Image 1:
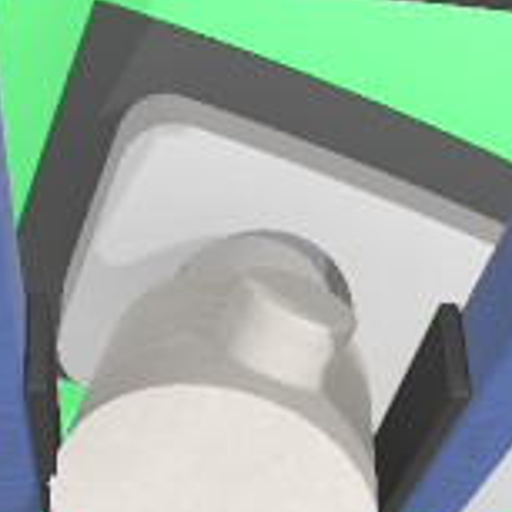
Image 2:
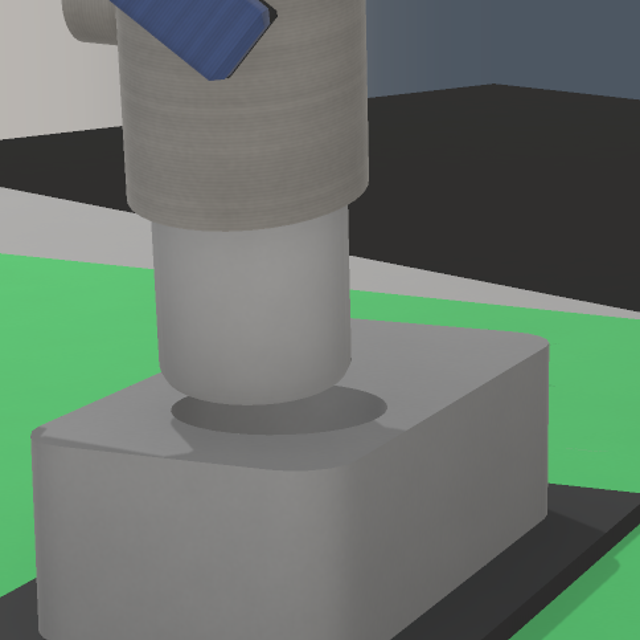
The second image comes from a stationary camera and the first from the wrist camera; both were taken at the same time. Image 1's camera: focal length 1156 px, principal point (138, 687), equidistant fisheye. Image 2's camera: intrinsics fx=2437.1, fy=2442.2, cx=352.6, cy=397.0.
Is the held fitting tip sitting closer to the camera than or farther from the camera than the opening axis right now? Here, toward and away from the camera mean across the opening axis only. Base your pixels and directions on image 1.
closer
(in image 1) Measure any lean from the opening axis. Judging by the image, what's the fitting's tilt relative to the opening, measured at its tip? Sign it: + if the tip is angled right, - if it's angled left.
9°
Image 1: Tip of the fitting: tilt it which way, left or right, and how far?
9° to the left
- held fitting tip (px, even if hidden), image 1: (250, 314)
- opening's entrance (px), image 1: (261, 318)
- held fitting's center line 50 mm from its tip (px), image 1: (220, 482)
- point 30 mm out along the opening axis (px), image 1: (288, 404)
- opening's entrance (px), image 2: (279, 407)
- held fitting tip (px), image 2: (255, 368)
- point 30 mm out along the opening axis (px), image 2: (275, 172)
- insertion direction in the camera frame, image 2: [0.01, 0.97, 0.24]
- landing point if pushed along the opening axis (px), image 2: (256, 411)
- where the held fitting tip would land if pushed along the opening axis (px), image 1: (246, 301)
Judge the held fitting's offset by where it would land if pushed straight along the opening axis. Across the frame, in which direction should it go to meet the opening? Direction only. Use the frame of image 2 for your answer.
right
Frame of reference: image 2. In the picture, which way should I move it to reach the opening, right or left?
right
